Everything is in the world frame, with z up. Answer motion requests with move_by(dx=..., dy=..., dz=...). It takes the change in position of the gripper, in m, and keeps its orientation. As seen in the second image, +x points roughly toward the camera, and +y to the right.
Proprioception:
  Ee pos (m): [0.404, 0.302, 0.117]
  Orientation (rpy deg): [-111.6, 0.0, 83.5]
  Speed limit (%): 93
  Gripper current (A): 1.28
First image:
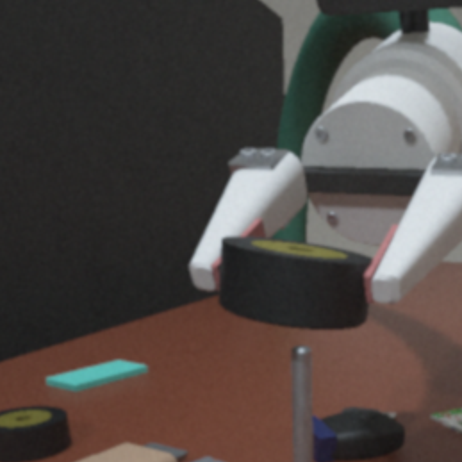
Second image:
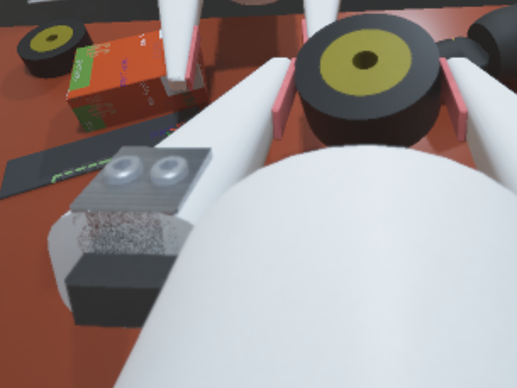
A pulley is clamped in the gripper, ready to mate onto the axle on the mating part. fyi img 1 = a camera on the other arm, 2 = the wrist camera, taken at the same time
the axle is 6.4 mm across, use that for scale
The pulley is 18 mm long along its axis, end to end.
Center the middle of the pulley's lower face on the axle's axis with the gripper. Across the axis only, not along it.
move_by(dx=0.003, dy=-0.001, dz=0.000)
